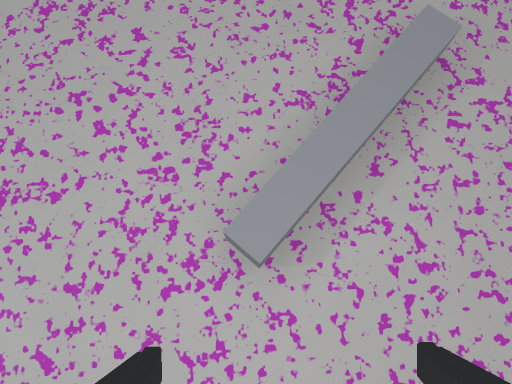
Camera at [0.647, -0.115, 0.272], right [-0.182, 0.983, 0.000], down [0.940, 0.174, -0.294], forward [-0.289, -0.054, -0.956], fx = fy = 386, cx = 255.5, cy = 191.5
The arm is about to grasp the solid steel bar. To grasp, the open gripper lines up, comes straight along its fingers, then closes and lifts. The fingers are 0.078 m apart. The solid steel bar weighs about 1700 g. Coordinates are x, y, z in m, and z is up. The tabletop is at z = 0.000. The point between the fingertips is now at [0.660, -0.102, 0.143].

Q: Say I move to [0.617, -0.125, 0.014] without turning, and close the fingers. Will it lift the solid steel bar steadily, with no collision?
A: No.
